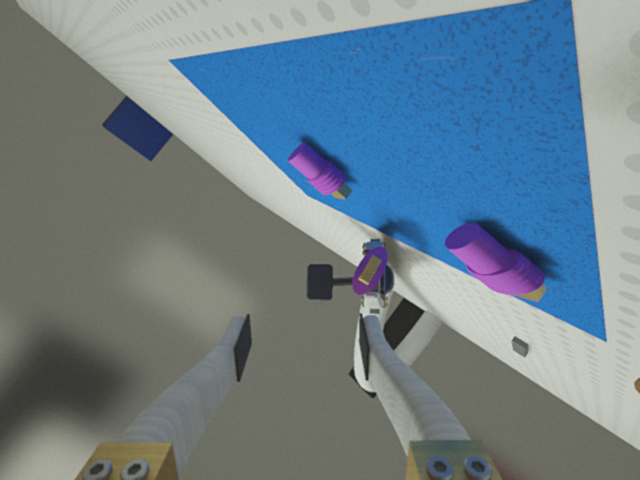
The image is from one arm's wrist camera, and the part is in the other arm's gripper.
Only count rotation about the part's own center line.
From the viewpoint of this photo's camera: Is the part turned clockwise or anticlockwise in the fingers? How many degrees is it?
Clockwise, 30 degrees
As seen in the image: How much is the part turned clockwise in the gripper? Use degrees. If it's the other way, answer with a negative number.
30
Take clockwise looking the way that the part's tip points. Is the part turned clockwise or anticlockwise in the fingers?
Anticlockwise
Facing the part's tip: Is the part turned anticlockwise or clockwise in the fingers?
Clockwise
